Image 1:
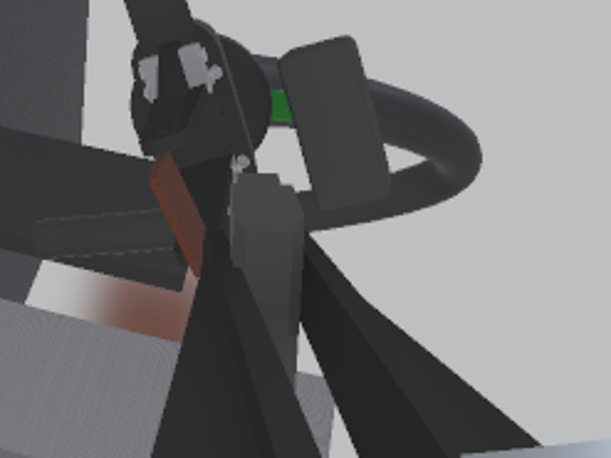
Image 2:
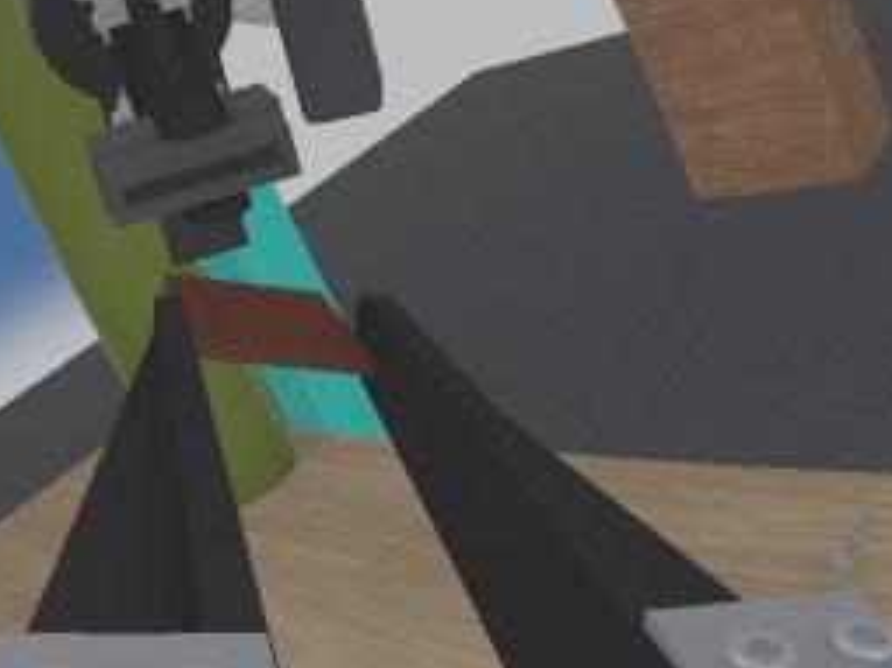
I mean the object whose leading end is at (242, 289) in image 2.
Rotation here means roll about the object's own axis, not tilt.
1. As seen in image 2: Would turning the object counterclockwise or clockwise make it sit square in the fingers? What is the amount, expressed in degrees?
8° counterclockwise
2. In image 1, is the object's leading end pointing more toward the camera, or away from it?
toward
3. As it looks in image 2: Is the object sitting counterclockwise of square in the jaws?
no
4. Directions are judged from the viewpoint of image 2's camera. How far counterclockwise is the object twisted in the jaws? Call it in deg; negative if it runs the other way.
-8
